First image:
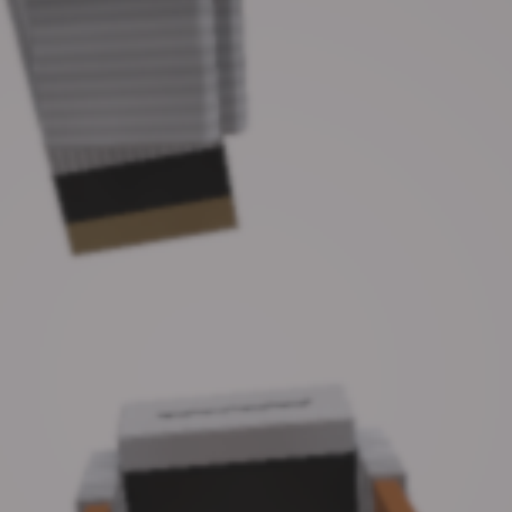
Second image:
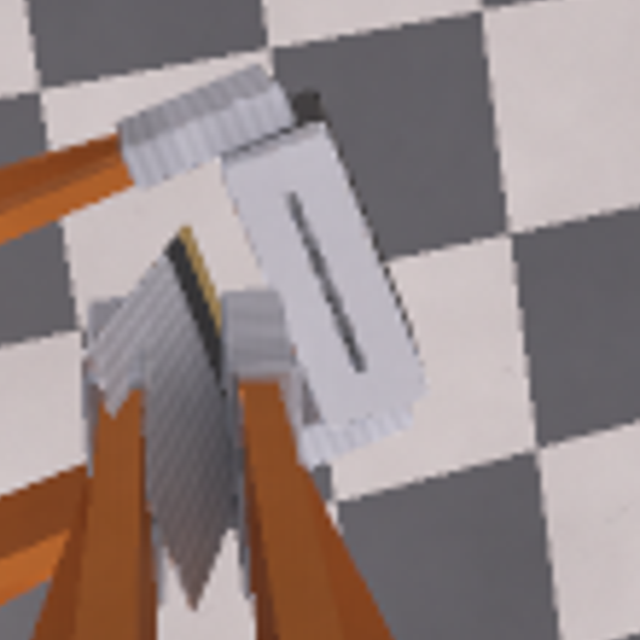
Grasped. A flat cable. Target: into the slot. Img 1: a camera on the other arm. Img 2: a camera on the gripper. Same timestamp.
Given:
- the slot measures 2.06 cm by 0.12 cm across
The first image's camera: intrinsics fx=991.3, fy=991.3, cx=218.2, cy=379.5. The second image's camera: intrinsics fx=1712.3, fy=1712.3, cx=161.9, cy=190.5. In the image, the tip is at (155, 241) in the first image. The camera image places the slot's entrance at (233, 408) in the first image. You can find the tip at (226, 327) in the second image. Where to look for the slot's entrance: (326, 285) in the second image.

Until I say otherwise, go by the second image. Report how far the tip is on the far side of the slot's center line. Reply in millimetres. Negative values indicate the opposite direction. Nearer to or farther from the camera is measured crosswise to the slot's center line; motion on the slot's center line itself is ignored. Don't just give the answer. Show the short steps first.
The second image: tip at (226, 327), slot at (326, 285)
The first image: tip at (155, 241), slot at (233, 408)
Let g be the gap along the axis, d the offset away from the second image's camera, and s the offset to the right in the second image
s ≈ -9.8 mm
In the second image it looks 2.4 mm out along the axis: 0.3 g + 0.95 d + 0.09 s = 2.4
In the first image it looks 20.4 mm out along the axis: 0.92 g - 0.12 d + 0.38 s = 20.4
Solving: g = 25.6 mm, d = -4.6 mm
So: -4.6

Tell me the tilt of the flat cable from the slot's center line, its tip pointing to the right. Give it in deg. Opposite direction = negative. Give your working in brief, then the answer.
Tip at (226, 327)
30 mm back along its center line: (160, 447)
If it were straight, that would be at (222, 461)
The difference has a component of 61.2 px to the left
At about 13.84 px/mm, that's 61.2 / 13.84 = 4.4 mm
Its rear end leans asin(4.4 / 30) = 8° that way, so its tip points to the right
So: 8

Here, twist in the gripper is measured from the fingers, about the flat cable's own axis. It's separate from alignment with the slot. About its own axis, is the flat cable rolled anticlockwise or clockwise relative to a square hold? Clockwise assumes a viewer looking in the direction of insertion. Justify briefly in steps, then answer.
Across its tip, its midline runs from (187, 227) to (265, 425)
Square in the fingers, that would run from (220, 221) to (233, 430)
So it's rolled about 18° anticlockwise
So: Anticlockwise

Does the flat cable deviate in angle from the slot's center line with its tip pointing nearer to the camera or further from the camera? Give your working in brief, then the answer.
Tip at (226, 327)
30 mm back along its center line: (160, 447)
If it were straight, that would be at (222, 461)
The difference has a component of 16.2 px nearer to the camera
At about 12.93 px/mm, that's 16.2 / 12.93 = 1.3 mm
Its rear end leans asin(1.3 / 30) = 2° that way, so its tip points further from the camera
So: Further

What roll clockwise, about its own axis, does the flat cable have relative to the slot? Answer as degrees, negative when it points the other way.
0

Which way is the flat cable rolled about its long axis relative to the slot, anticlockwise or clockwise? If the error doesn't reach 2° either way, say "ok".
ok

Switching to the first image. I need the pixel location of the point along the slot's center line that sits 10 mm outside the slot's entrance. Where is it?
(227, 339)

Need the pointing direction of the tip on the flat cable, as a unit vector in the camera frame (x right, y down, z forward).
[0.17, 0.86, 0.49]

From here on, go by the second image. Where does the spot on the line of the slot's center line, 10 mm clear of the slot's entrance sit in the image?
(331, 315)

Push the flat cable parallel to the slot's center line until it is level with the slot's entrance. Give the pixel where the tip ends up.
(229, 247)

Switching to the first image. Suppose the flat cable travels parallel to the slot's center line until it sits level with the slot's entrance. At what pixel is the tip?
(177, 438)

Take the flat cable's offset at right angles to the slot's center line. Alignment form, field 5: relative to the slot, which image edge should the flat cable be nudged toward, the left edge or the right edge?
Right edge

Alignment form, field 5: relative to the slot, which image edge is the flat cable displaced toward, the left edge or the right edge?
Left edge
